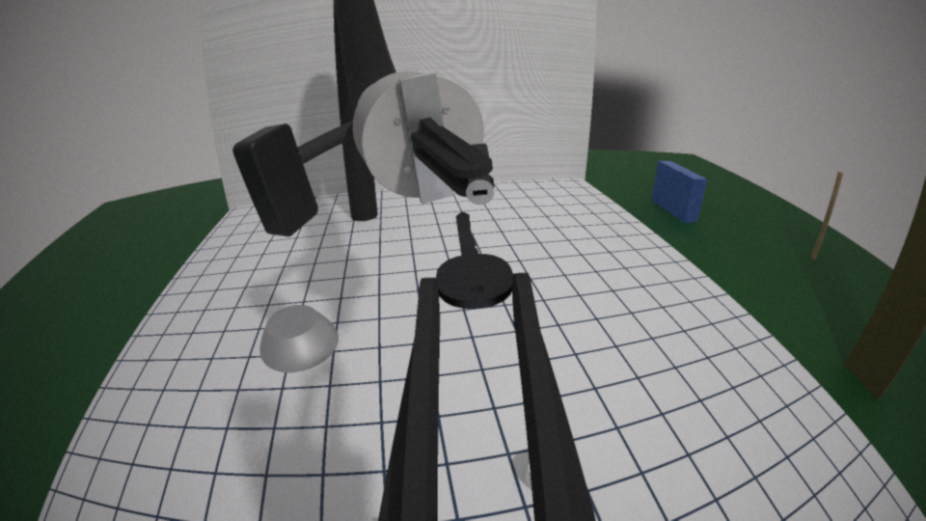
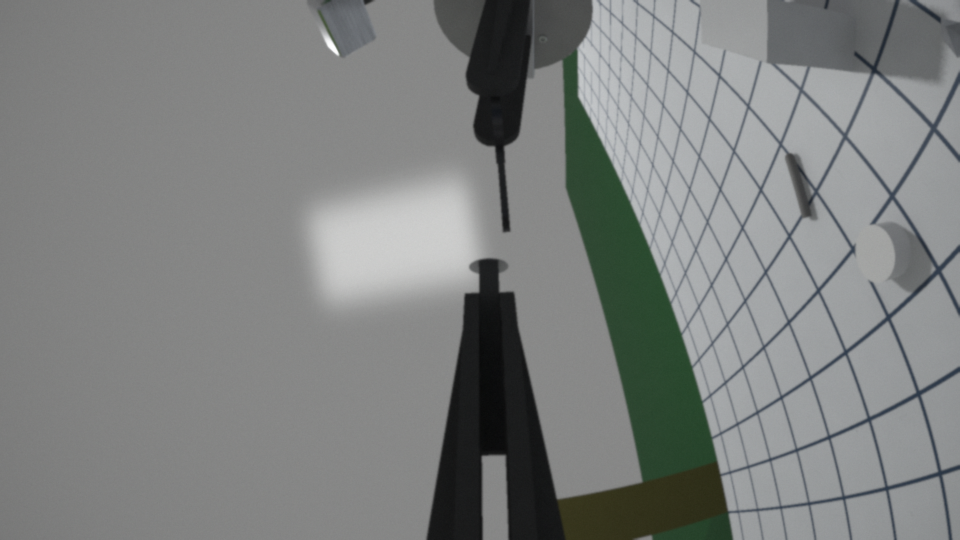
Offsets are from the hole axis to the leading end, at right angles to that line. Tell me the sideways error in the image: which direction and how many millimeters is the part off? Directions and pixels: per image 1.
Left, 8 mm
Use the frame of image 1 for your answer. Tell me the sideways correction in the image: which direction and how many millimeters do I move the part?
Right, 8 mm
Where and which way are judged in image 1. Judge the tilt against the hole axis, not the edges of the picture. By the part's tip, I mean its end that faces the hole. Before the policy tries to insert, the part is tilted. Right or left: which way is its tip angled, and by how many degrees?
Left, 5 degrees
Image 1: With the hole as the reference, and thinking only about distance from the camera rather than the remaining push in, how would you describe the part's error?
Further from the camera than the target
